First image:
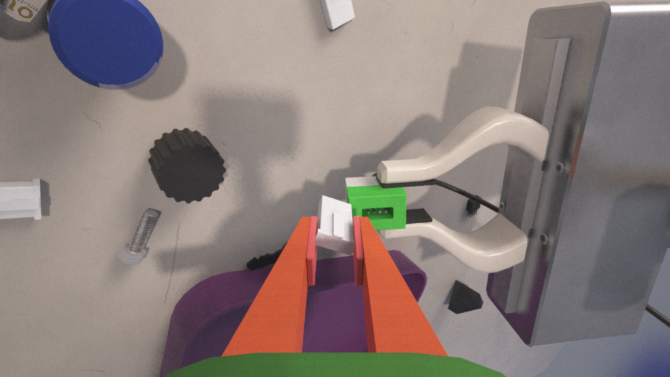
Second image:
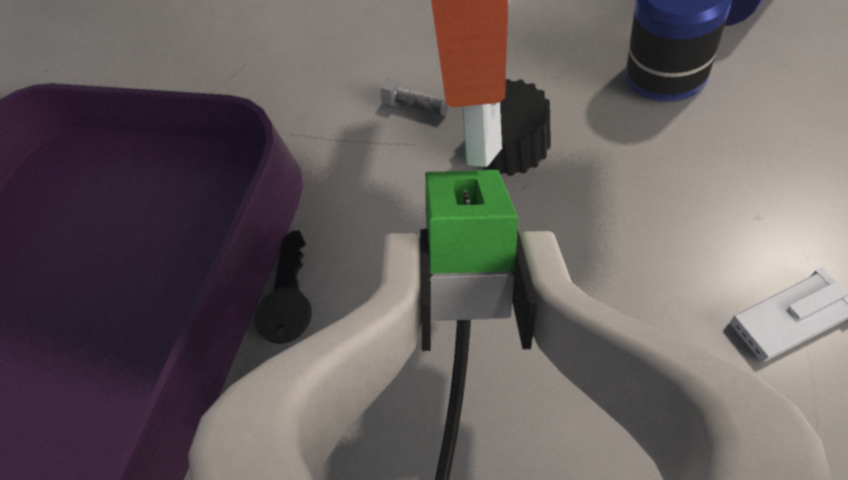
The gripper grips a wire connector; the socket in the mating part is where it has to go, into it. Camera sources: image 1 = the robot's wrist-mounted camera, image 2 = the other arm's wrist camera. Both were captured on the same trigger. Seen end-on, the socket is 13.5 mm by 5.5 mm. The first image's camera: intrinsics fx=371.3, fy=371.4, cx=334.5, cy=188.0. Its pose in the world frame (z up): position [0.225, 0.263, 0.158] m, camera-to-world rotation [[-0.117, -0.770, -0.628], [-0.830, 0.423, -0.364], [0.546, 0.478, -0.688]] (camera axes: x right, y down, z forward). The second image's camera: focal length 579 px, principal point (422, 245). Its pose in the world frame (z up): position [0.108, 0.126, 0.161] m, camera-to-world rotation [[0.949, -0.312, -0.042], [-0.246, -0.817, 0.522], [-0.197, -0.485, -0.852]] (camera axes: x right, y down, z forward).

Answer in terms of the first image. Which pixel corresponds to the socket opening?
(377, 213)

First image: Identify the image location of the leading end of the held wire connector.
(334, 204)

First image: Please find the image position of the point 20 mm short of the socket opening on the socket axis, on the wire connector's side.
(384, 237)

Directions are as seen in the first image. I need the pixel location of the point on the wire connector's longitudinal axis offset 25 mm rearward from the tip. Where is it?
(334, 239)

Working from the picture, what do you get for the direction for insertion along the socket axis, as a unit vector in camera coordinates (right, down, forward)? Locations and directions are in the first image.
[-0.03, -0.38, 0.92]

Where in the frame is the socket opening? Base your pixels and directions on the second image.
(467, 191)

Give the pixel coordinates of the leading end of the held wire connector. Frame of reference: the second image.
(484, 157)

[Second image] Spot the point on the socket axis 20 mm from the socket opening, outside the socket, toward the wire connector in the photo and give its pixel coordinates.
(470, 93)

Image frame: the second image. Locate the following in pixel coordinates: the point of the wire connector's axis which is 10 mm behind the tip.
(482, 114)

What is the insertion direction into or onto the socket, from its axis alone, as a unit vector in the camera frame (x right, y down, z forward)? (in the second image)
[0.01, 0.88, 0.47]

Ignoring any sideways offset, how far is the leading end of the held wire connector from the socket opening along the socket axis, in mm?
0.8 mm

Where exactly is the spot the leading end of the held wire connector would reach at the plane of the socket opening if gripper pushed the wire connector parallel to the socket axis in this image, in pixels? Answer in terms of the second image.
(484, 160)

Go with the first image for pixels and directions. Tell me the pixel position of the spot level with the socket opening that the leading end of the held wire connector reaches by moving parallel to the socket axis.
(334, 203)

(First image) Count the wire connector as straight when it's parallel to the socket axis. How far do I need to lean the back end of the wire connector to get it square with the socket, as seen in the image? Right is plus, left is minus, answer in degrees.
2°

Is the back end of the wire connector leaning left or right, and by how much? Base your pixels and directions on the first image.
Left, 2°

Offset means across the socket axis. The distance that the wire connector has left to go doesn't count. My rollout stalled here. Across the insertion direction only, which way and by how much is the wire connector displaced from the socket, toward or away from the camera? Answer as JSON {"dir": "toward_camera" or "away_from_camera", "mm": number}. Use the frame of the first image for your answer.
{"dir": "toward_camera", "mm": 8.2}

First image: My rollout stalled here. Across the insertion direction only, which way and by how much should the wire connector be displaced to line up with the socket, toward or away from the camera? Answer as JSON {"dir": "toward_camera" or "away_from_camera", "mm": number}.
{"dir": "away_from_camera", "mm": 8.2}

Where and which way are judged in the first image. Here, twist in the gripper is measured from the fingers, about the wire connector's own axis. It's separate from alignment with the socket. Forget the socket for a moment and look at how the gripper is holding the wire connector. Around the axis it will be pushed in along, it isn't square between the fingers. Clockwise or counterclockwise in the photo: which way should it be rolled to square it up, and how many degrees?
counterclockwise, 21 degrees

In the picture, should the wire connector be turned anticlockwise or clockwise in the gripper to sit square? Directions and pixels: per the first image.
anticlockwise

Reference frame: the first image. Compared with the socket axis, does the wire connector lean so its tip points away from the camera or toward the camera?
Toward

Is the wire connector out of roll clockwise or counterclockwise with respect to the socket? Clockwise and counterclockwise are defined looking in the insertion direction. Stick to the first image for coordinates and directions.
Clockwise

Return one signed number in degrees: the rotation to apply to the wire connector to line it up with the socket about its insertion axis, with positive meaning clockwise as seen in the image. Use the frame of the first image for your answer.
-23

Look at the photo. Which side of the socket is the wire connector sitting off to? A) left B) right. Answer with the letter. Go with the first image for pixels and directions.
A

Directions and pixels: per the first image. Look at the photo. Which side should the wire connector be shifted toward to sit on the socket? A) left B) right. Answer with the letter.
B

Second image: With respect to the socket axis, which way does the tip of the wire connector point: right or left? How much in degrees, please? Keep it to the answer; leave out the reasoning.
Right, 5°
